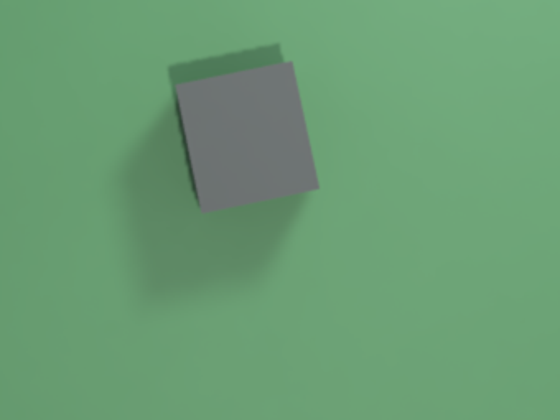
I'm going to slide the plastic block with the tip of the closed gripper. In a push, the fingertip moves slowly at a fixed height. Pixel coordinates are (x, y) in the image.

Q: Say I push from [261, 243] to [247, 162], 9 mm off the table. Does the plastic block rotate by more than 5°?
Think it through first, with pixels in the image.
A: In the image, it goes mostly up.
The center of mass is at [245, 139].
The push's line passes through the center of mass.
Pushing up, through the center of mass, slides it with almost no turn.
Answer: No
